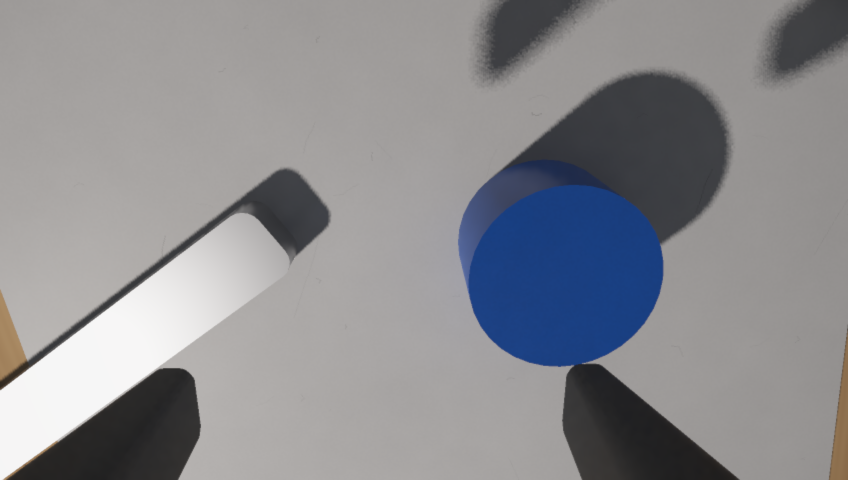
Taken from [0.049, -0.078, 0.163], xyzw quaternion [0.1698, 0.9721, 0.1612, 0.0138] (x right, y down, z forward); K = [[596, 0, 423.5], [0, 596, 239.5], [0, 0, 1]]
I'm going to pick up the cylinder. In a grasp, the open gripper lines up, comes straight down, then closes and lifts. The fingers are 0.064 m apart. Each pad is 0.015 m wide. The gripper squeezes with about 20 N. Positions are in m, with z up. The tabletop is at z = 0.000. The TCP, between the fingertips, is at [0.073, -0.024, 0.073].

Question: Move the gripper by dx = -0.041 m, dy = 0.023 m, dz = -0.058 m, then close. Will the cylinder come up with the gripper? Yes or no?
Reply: Yes
